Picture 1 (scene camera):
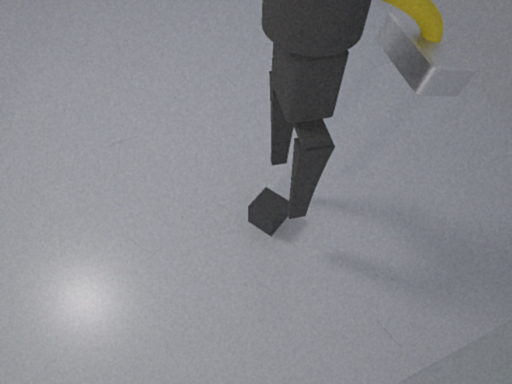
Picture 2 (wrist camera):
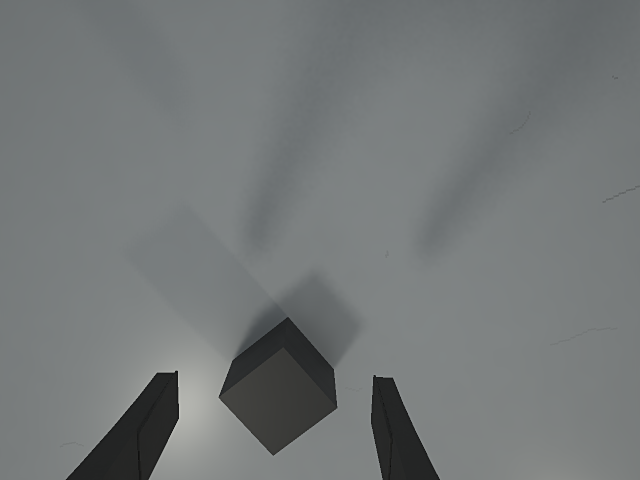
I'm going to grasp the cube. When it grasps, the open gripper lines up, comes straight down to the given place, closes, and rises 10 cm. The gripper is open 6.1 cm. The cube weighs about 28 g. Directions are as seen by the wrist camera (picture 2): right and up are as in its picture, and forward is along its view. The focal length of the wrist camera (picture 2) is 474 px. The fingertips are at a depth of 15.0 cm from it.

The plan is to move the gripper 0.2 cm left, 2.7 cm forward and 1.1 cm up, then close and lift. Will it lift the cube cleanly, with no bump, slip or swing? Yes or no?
No
